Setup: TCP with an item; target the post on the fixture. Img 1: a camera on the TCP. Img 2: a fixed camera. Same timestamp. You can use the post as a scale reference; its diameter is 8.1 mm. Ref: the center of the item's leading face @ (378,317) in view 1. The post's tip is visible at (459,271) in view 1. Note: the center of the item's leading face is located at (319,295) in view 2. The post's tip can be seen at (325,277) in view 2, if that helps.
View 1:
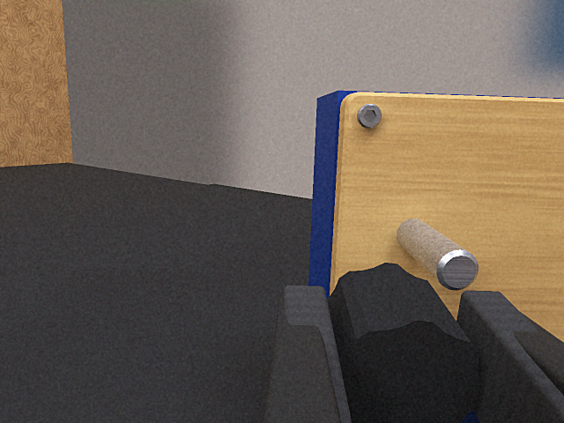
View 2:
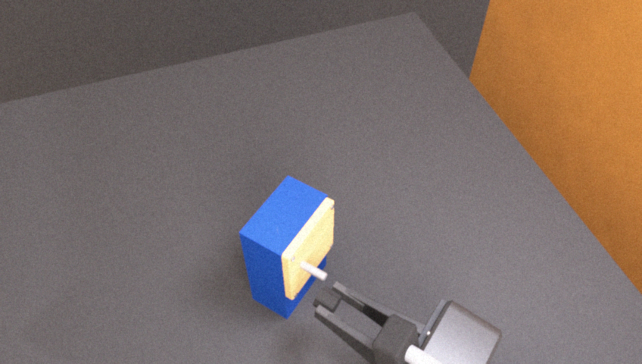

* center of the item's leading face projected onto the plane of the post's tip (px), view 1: (375,311)
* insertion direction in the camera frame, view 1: [-0.03, -0.21, 0.98]
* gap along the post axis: 3 mm
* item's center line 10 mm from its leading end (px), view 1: (391,350)
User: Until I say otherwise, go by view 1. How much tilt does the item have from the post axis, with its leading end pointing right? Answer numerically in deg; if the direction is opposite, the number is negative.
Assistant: 2
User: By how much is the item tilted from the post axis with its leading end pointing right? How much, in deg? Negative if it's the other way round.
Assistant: 2
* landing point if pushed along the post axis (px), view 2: (316,294)
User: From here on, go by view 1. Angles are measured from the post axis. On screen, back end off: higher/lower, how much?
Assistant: Lower, 6°
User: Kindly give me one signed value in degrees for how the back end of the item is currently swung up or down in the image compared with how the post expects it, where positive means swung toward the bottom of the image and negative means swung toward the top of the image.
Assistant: +6°
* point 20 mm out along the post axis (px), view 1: (519,320)
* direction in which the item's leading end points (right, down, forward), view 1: [0.00, -0.31, 0.95]
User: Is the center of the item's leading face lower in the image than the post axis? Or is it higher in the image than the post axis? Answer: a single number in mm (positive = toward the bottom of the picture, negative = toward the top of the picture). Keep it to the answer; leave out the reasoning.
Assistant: 8
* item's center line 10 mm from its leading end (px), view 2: (328,301)
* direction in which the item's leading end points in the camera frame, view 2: [-0.83, -0.49, 0.27]
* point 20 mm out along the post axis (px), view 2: (343,287)
